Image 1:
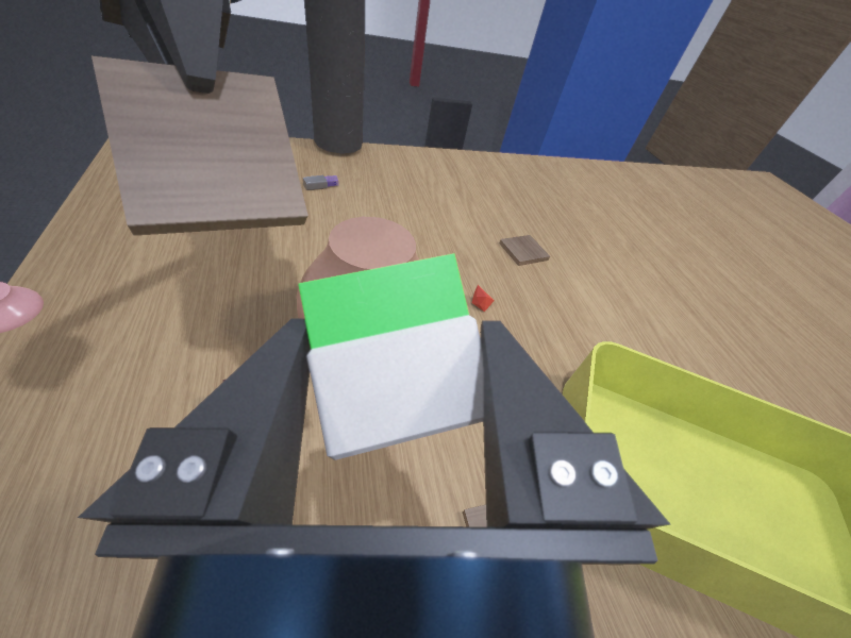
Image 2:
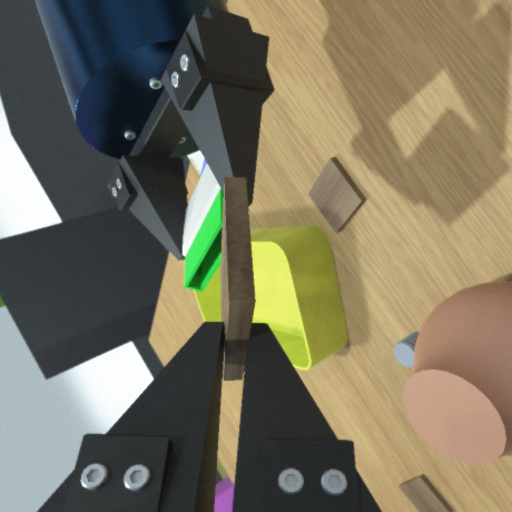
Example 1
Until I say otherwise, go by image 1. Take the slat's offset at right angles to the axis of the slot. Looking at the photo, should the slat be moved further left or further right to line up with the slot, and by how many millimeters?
Further right, 37.9 mm
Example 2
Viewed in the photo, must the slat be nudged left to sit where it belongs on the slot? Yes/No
No
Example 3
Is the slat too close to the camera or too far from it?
Too close
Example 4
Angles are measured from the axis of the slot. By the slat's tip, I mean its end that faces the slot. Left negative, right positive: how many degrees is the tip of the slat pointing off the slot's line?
2.0°
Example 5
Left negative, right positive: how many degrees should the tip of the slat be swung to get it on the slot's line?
-2.0°
